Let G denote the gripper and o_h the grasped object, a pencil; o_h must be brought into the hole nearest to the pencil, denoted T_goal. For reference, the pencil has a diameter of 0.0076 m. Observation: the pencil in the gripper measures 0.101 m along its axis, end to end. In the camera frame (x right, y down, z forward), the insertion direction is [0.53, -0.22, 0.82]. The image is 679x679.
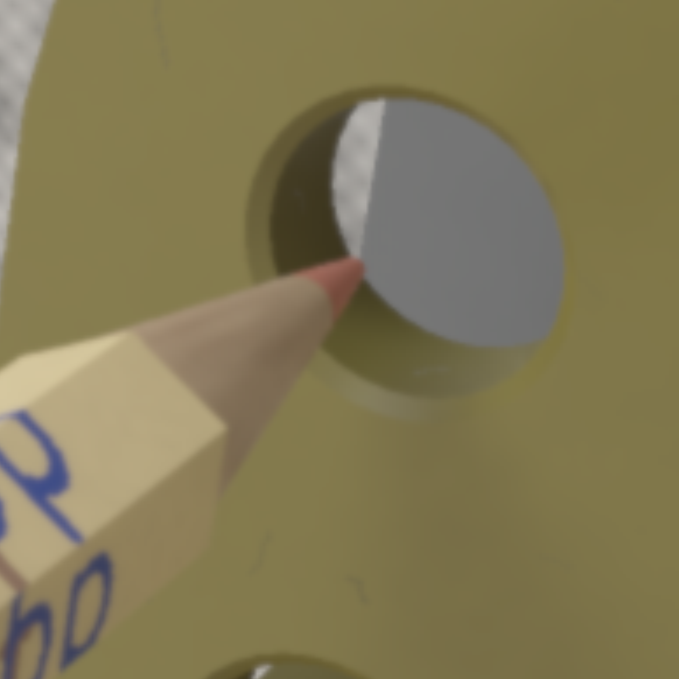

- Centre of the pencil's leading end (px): (354, 268)
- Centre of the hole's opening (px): (406, 255)
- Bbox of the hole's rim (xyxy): [262, 105, 557, 404]
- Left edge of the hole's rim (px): (262, 226)
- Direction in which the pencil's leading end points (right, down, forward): [0.53, -0.22, 0.82]
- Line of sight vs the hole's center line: 28.7°
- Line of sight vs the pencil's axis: 29.4°
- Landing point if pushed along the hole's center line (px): (377, 250)
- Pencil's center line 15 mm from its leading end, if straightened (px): (154, 420)
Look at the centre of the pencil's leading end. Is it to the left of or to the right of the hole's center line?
Left
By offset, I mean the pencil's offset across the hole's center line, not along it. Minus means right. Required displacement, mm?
-1.0 mm
